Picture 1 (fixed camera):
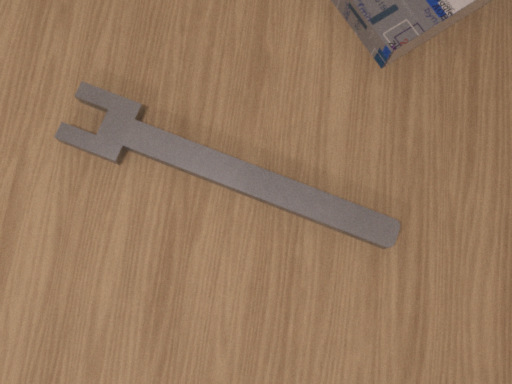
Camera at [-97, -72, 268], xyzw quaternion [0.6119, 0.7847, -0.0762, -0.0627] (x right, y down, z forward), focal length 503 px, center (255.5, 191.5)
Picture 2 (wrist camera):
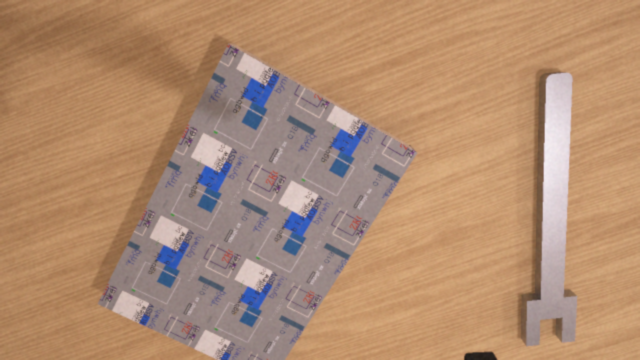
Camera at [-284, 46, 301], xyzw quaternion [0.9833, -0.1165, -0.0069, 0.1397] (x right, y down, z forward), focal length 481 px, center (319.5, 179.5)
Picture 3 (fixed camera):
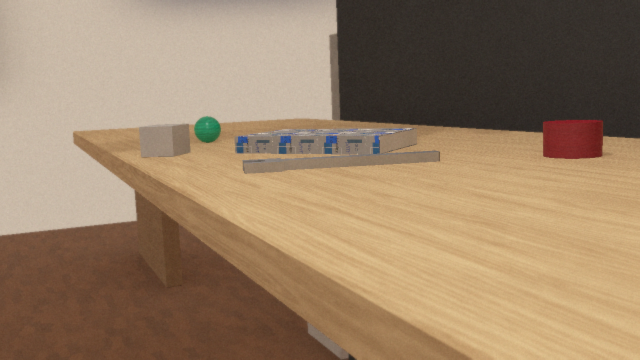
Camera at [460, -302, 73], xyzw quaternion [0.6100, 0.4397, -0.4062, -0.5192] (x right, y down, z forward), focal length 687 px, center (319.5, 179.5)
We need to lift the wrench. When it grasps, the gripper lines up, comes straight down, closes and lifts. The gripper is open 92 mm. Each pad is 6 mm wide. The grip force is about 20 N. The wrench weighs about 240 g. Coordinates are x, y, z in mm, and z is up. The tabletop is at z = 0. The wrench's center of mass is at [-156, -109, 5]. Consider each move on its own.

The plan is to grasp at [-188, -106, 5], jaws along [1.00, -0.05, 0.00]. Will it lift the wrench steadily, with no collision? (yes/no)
yes

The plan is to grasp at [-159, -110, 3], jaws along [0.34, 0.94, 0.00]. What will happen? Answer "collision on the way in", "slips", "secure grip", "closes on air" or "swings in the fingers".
collision on the way in

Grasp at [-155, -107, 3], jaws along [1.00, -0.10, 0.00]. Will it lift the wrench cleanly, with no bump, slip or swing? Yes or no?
Yes

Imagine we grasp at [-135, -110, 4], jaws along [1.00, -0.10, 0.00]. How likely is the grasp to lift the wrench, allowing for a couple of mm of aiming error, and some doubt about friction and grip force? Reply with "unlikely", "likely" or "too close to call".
likely

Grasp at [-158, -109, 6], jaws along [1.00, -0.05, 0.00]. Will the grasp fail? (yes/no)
no
